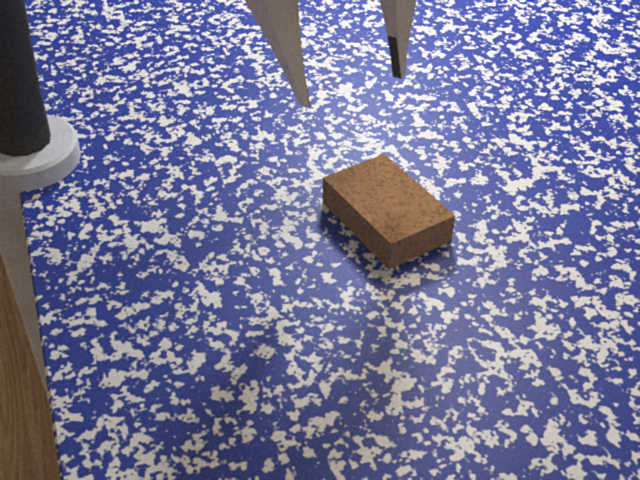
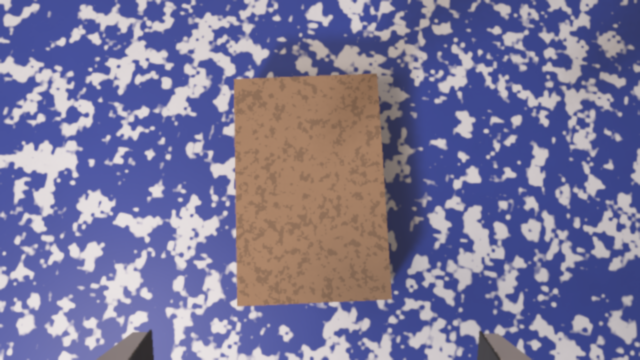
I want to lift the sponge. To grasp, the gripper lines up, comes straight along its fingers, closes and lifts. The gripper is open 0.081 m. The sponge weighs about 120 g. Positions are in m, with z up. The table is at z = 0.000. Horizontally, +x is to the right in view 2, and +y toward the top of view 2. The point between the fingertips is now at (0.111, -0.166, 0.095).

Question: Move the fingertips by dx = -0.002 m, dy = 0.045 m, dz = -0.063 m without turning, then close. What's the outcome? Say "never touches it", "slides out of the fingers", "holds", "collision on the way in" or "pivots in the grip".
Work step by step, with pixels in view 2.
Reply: Open fingertips: (209, 199) and (413, 200)
Their height above the table: 0.031 m
Way in: clear.
Between the pads: nothing. They close 0.003 m short of it.
Answer: never touches it

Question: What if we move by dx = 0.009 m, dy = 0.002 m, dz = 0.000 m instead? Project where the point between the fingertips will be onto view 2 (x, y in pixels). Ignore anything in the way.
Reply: (352, 341)
